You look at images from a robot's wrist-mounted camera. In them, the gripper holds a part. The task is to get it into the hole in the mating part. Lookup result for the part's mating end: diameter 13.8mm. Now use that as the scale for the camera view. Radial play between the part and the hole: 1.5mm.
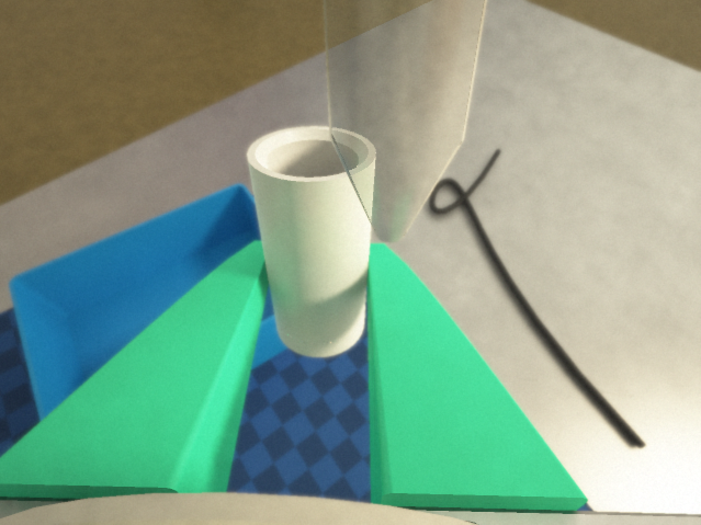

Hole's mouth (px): [312, 150]
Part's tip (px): [389, 235]
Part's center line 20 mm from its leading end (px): [400, 49]
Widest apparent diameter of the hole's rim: 94 px
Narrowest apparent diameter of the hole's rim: 40 px
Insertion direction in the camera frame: [-0.02, 0.75, 0.66]
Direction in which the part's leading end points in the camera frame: [0.02, 0.81, 0.59]
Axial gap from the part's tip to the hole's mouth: 1 mm
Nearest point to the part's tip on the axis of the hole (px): [311, 144]
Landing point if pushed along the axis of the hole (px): [389, 241]
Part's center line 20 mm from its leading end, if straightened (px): [410, 53]

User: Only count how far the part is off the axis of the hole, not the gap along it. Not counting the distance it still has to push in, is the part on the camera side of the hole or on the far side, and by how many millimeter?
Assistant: On the camera side, 26 mm.

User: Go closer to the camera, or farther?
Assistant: Farther.

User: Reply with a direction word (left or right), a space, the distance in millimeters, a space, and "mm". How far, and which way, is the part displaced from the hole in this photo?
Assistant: right 12 mm

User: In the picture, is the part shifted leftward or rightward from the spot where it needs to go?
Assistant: It's shifted rightward.

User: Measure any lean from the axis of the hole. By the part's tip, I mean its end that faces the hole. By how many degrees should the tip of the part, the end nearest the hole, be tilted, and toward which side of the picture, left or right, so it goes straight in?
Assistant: 2.0° to the left

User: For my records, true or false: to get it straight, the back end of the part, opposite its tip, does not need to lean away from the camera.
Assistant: True

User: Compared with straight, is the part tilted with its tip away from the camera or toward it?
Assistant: It's tilted with its tip toward the camera.
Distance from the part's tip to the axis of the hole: 29 mm
